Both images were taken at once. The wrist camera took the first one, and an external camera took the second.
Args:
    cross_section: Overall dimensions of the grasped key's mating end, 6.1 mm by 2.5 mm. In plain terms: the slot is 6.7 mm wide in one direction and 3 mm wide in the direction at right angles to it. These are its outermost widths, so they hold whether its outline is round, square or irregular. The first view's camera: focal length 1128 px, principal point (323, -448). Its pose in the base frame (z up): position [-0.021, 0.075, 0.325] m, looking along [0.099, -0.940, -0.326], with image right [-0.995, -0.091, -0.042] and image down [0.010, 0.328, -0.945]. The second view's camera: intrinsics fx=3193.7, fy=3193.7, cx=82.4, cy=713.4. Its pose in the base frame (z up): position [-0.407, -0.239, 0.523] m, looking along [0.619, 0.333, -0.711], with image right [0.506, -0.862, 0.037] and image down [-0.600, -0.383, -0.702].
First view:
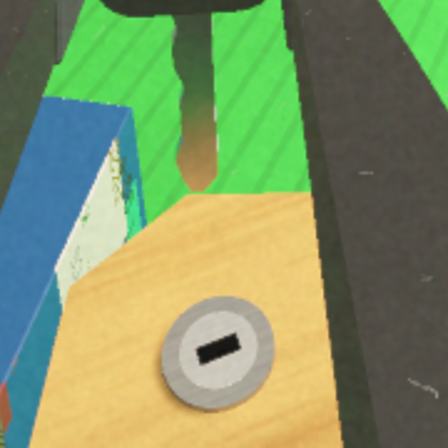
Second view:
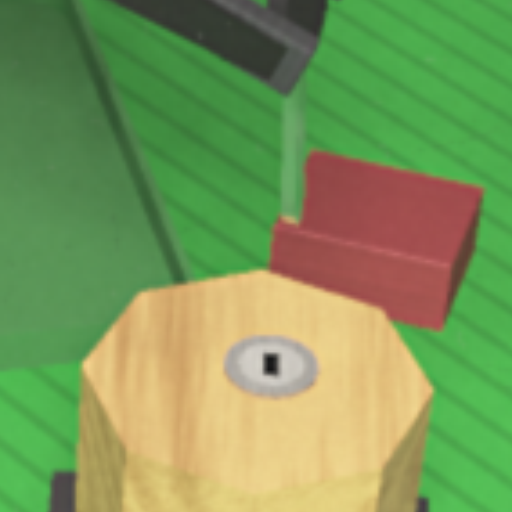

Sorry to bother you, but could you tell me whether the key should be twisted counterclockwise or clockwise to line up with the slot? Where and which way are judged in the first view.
Counterclockwise
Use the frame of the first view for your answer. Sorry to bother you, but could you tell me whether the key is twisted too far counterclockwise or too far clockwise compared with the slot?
Clockwise
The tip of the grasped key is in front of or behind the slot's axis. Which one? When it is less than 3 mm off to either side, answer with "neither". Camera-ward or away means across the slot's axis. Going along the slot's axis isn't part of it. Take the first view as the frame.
neither
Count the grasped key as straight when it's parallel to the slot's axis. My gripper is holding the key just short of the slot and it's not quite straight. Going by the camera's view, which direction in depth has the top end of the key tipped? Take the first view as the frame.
Toward the camera
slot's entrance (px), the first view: (218, 349)
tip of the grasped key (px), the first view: (197, 184)
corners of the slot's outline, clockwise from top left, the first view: (195, 348), (236, 332), (241, 349), (200, 366)
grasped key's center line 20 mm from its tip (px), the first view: (192, 81)
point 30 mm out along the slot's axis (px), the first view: (203, 203)
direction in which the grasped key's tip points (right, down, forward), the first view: [0.00, 0.93, 0.37]
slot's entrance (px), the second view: (271, 364)
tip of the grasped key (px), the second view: (292, 220)
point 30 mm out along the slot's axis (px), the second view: (284, 232)
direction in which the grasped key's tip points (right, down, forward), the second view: [0.03, 0.69, 0.72]
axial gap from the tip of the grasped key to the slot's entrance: 32.6 mm
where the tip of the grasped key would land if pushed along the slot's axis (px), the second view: (277, 363)
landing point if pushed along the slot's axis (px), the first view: (214, 343)
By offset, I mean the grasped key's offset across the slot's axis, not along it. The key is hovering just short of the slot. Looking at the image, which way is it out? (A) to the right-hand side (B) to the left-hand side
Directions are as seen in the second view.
A
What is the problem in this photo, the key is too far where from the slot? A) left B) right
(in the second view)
B
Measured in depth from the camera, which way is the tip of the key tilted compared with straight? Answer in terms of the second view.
Away from the camera
